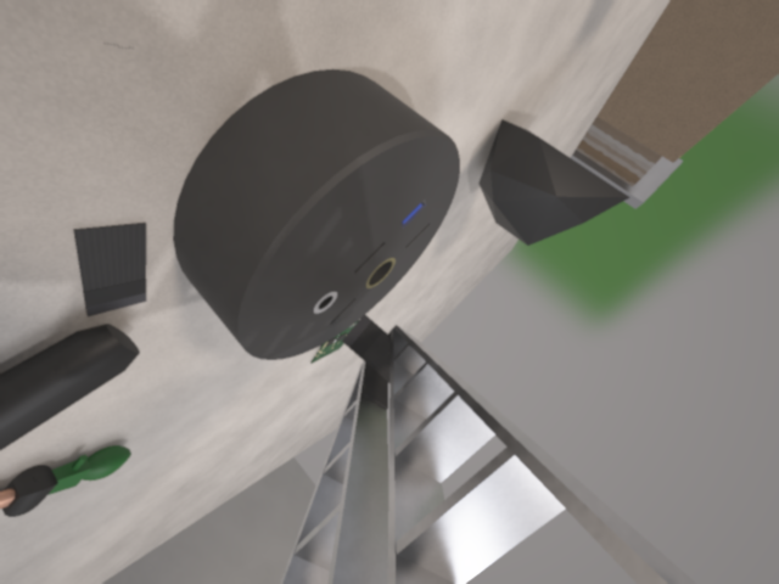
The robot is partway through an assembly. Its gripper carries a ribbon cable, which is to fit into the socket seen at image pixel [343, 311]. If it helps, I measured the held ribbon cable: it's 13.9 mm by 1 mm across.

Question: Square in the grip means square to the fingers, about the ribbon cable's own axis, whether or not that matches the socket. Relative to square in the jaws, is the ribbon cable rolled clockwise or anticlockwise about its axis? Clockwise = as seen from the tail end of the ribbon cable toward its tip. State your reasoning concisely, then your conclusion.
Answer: Across its tip, its midline runs from (341, 341) to (364, 313)
Square in the fingers, that would run from (343, 340) to (363, 314)
So it's rolled about 17° clockwise
=> Clockwise
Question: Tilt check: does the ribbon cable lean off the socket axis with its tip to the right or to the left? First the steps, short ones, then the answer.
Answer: Tip at (353, 327)
10 mm back along its center line: (372, 344)
If it were straight, that would be at (370, 345)
The difference has a component of 2.4 px to the right
At about 2.62 px/mm, that's 2.4 / 2.62 = 0.9 mm
Its tail end leans asin(0.9 / 10) = 5° that way, so its tip points to the left
=> Left
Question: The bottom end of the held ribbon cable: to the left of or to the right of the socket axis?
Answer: Left
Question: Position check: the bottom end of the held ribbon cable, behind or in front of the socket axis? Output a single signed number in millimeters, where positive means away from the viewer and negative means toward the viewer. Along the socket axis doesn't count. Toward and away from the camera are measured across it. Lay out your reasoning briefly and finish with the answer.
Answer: Tip at (353, 327), socket at (343, 311)
Gap along the axis ≈ 10.7 mm
Pushed straight in, it lands at (335, 308)
Its miss has a component of 7.2 px toward the viewer
Scale that way ≈ 0.79 px/mm
Offset = 7.2 / 0.79 = 9.1 mm
=> -9.1
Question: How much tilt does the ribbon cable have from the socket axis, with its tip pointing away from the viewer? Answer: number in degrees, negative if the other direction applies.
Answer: -9
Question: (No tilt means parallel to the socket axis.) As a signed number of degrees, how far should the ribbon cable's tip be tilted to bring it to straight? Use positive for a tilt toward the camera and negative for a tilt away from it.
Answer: -9°
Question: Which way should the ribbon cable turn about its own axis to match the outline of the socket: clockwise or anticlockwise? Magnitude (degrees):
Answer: 1° clockwise
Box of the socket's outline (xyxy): [329, 298, 356, 324]
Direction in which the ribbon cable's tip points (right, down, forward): [-0.76, -0.64, 0.08]
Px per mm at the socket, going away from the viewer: 0.7
